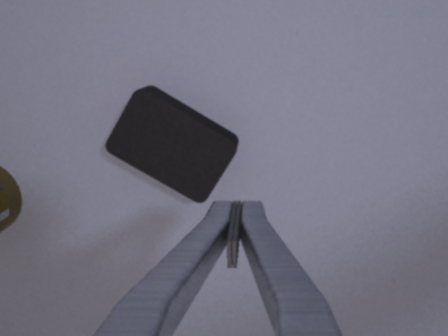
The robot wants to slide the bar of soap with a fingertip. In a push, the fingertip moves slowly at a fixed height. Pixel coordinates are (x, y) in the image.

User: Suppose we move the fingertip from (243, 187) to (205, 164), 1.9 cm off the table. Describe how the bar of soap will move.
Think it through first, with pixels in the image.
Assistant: In the image, it goes mostly left.
The center of mass is at (174, 143).
The push's line passes through the center of mass.
Pushing left, through the center of mass, slides it with almost no turn.
Answer: It slides along with almost no turn.
